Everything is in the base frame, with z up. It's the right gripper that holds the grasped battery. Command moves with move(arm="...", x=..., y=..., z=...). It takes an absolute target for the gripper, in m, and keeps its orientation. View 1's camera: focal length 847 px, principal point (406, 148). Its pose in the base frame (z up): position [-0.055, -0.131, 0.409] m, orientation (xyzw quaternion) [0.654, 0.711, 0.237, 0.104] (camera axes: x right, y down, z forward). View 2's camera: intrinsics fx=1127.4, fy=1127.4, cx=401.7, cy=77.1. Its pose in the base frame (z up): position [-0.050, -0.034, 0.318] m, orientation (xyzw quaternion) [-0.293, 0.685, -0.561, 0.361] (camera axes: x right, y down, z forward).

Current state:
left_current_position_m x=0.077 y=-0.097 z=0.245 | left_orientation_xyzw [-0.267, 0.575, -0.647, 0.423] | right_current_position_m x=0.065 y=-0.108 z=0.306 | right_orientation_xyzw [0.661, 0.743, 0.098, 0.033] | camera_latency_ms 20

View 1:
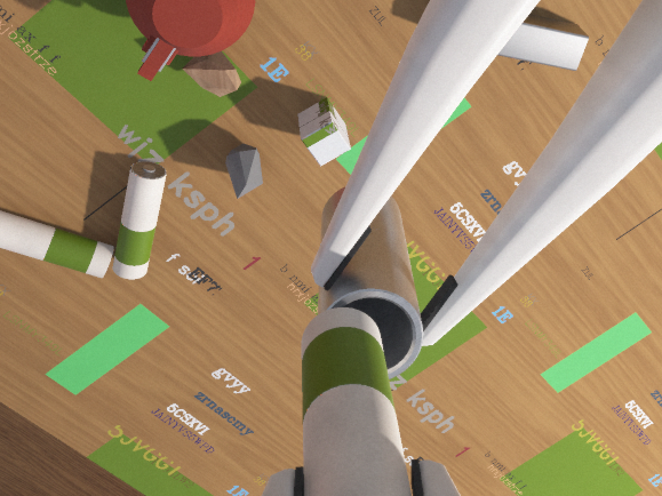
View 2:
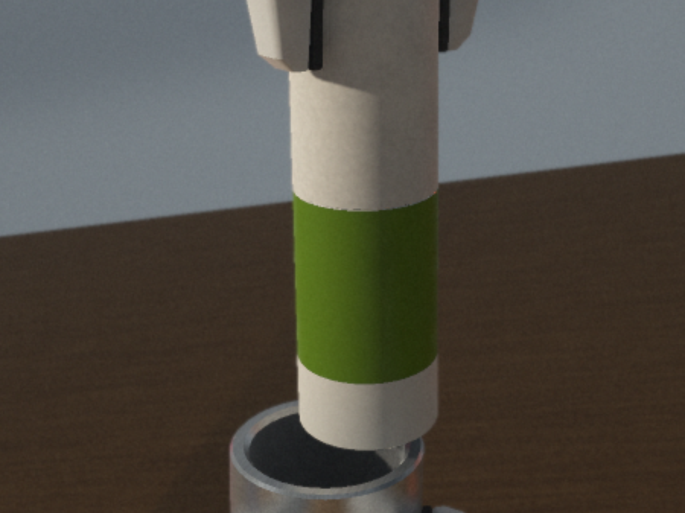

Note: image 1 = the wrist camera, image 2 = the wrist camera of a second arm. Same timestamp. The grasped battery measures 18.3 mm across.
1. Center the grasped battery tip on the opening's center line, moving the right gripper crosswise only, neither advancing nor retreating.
move(arm="right", x=0.064, y=-0.101, z=0.307)
